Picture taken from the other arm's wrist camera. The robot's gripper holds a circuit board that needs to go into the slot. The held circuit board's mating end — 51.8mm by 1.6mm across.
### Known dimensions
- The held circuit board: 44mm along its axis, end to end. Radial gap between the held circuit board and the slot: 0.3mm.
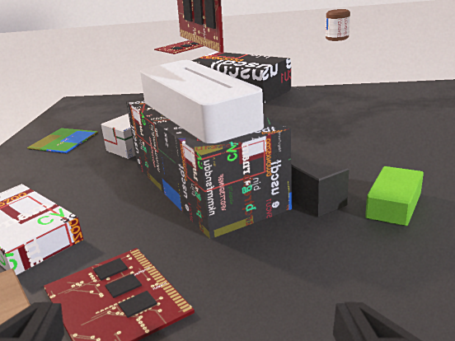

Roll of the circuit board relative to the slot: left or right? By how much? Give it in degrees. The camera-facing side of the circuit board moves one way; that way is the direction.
4° left
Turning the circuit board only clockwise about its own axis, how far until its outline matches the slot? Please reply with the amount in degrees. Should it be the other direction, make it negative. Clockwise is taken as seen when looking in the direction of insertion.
-4
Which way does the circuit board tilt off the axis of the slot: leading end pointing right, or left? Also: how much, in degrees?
1° left
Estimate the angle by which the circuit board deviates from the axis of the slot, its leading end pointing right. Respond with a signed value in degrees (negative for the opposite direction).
-1
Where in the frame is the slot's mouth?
(205, 76)
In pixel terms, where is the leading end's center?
(200, 43)
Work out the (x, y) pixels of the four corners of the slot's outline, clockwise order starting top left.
(181, 67), (185, 67), (233, 87), (229, 88)
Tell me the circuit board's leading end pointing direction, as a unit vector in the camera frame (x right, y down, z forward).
[0.08, 0.88, 0.47]
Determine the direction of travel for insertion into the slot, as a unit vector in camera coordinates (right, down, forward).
[0.10, 0.87, 0.48]
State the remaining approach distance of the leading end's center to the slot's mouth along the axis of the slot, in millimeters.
16 mm
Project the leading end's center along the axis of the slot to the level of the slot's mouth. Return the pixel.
(203, 76)
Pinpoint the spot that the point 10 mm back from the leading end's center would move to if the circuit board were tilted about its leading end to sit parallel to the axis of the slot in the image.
(198, 22)
